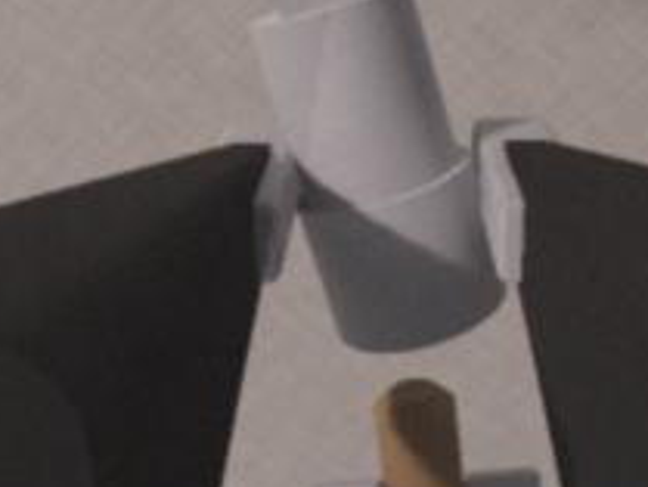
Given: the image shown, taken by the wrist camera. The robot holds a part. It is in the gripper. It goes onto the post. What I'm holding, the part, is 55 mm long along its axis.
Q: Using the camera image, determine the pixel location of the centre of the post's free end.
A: (412, 389)

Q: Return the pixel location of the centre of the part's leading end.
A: (422, 310)

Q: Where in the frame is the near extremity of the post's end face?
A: (413, 402)

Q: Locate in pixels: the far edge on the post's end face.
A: (410, 378)

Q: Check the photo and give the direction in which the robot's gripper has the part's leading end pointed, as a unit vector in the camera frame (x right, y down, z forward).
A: [0.29, 0.92, 0.26]

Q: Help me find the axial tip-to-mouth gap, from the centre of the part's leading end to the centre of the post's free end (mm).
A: 9.5

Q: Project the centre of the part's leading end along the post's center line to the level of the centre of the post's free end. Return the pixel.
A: (431, 382)

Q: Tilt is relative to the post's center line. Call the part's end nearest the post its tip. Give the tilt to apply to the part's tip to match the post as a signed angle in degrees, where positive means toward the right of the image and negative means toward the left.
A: -9°

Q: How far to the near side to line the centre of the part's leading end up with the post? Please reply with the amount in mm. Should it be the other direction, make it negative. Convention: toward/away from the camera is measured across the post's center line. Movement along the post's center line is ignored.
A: 1.2
